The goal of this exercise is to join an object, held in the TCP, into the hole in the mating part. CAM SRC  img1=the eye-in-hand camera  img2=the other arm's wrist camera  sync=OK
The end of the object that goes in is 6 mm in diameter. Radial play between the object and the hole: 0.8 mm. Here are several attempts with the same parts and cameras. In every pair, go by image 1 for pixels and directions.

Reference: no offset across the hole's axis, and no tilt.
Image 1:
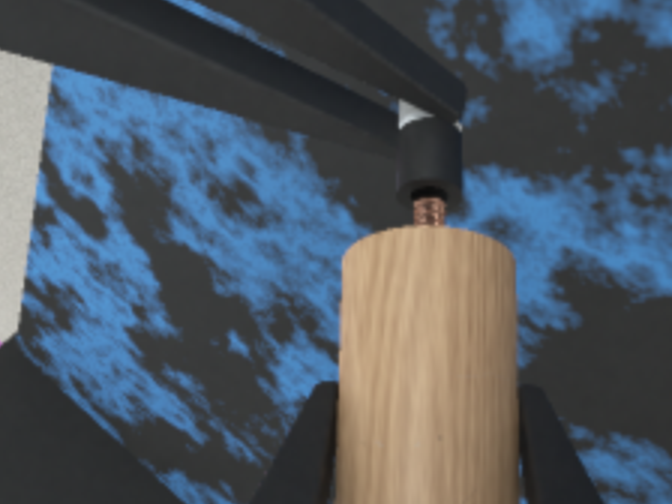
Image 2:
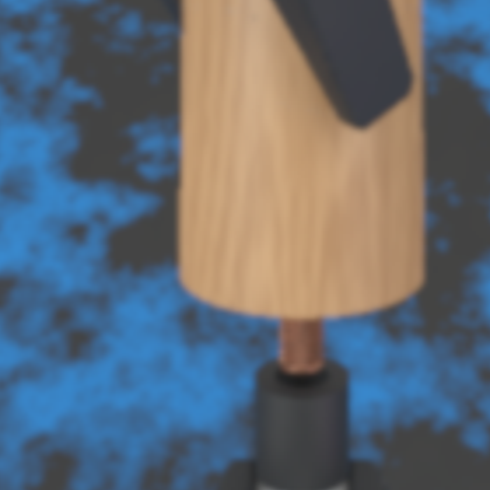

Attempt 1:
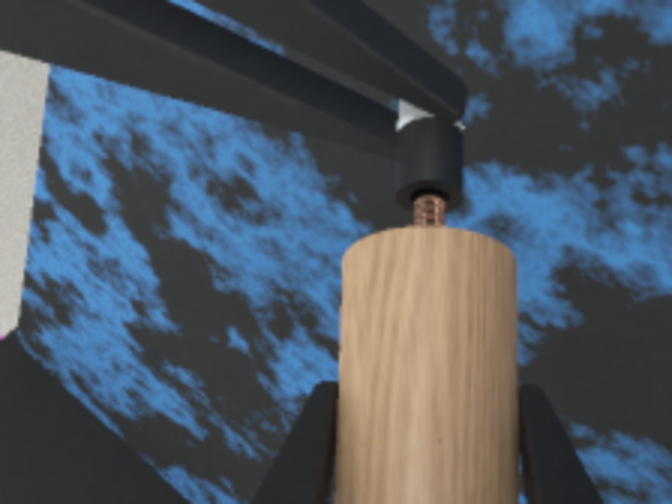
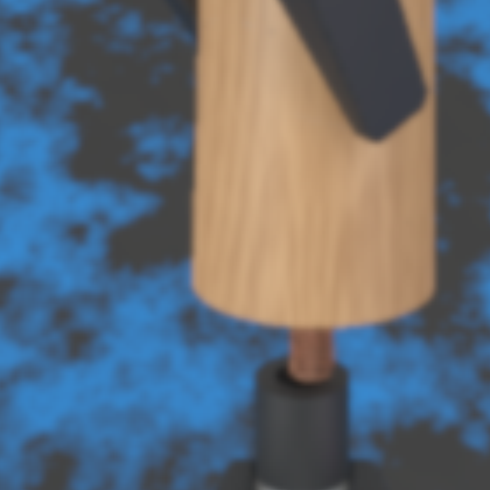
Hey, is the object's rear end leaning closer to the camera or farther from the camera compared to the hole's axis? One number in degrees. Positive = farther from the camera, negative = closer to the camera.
+1
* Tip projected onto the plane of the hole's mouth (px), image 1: [430, 202]
